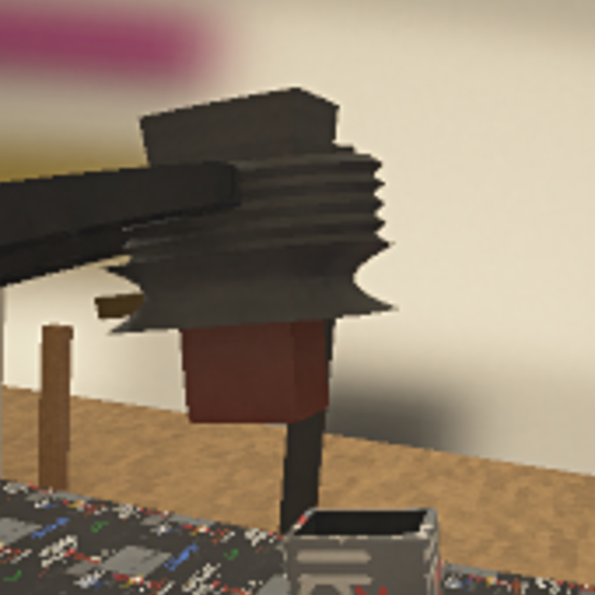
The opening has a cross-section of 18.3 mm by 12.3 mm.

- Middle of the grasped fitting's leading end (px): (259, 416)
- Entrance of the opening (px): (362, 522)
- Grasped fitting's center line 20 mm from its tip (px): (248, 282)
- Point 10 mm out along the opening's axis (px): (357, 457)
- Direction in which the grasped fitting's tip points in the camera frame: [0.05, 0.97, 0.23]
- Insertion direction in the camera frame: [0.05, 0.97, 0.23]
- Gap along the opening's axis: 17 mm
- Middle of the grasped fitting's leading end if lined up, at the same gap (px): (354, 412)
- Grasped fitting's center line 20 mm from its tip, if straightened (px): (248, 282)
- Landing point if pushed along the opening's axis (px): (270, 522)
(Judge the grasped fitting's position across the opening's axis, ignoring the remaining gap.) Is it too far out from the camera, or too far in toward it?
Too far out from the camera, 4 mm.
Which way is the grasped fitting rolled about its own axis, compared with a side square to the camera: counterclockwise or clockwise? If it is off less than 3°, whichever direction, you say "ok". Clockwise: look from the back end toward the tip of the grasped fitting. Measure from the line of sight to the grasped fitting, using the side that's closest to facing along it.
Clockwise
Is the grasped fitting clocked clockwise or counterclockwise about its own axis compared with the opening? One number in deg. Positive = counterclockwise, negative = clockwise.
-8
